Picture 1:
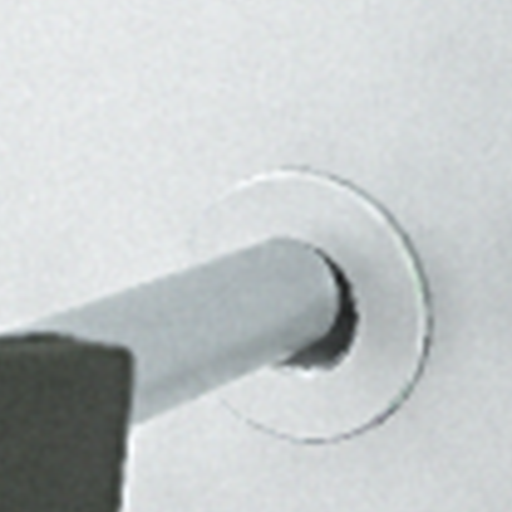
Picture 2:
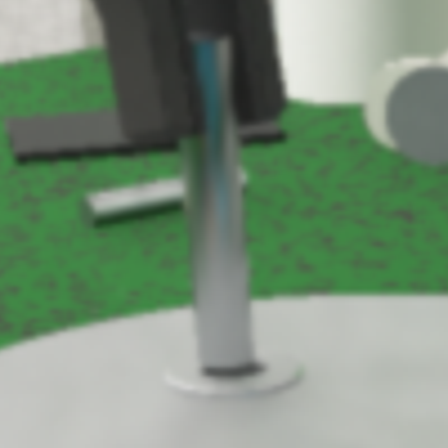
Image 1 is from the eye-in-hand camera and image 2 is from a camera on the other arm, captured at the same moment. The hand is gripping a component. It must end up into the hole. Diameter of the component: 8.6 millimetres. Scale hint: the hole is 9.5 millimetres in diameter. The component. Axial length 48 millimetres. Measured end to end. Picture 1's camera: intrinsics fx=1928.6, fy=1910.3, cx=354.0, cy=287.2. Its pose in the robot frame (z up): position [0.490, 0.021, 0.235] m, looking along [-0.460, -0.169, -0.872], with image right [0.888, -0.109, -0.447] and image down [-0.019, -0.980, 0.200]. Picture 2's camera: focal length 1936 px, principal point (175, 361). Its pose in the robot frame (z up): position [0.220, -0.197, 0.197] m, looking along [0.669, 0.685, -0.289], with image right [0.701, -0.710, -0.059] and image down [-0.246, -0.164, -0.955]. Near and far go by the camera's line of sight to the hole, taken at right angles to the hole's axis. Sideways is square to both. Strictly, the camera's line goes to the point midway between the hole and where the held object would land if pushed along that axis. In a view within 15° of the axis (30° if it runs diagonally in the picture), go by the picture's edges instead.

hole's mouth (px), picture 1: (295, 310)
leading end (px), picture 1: (287, 293)
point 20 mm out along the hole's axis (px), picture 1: (150, 373)
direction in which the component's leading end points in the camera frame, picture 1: [0.49, -0.21, 0.85]
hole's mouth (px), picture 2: (233, 367)
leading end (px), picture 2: (226, 358)
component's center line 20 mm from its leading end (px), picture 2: (216, 229)
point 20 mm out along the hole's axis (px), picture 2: (226, 237)
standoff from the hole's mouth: 1.2 mm
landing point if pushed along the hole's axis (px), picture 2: (227, 365)
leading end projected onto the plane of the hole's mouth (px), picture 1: (294, 290)
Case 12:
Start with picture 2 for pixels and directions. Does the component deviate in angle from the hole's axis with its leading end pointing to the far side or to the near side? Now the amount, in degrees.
2° to the far side
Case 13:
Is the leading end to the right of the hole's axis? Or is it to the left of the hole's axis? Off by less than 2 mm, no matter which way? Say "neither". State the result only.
neither
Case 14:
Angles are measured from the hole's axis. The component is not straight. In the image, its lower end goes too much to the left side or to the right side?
right
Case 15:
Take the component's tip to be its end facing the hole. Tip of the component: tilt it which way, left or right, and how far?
2° to the left
